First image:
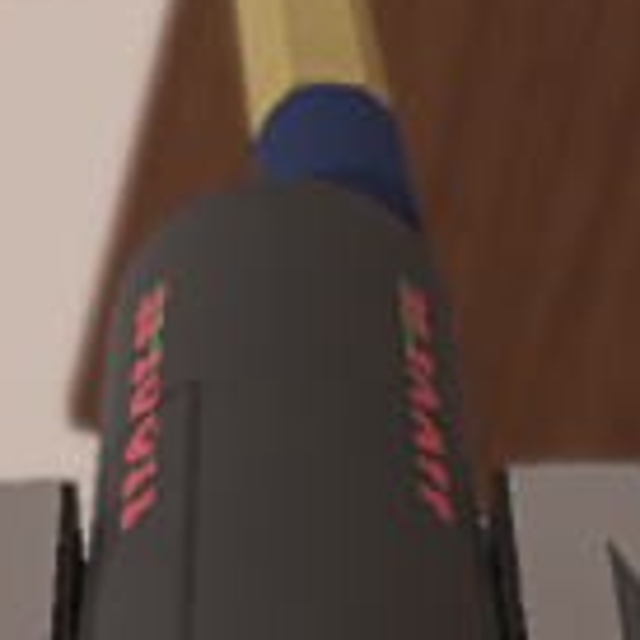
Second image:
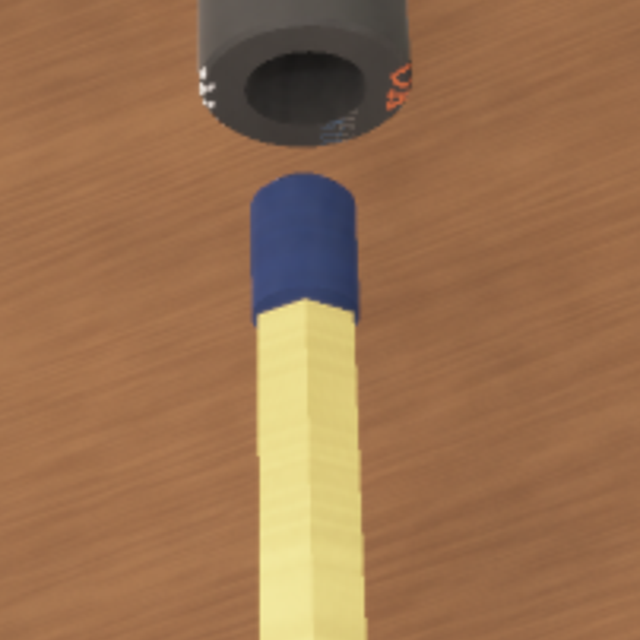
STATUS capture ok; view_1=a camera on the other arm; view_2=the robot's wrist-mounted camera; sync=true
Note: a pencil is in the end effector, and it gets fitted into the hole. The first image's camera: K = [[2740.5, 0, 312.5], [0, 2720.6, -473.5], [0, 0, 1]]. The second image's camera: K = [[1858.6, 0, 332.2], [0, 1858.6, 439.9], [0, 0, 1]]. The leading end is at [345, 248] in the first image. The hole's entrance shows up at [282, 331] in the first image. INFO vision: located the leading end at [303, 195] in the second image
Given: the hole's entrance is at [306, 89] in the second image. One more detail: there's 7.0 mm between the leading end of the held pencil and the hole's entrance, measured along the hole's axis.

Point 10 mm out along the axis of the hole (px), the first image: [279, 226]
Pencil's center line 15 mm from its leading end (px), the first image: [320, 108]
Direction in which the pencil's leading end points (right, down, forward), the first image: [0.08, 0.24, -0.97]
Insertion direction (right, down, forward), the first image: [0.02, 0.22, -0.98]
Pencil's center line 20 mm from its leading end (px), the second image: [308, 440]
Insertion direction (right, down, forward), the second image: [-0.04, -0.90, 0.43]
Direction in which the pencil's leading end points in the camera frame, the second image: [-0.03, -0.88, 0.48]
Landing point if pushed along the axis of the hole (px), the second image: [299, 114]
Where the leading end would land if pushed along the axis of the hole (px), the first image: [350, 323]

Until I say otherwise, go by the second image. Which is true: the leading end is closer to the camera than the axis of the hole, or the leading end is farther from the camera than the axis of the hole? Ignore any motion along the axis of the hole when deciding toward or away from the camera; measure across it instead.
Farther

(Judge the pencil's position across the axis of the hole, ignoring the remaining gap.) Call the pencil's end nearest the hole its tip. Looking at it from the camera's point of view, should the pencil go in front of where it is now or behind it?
front

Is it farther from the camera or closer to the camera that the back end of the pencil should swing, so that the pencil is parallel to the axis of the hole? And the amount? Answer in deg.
3° farther

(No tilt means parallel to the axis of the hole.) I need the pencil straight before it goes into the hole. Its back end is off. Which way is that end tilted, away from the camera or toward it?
Toward the camera.

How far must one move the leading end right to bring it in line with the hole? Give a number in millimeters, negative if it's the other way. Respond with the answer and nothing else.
0.6

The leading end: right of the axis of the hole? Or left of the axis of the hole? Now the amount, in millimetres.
0.6 mm left

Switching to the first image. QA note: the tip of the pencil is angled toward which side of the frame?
Right

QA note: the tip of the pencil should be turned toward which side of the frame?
Left
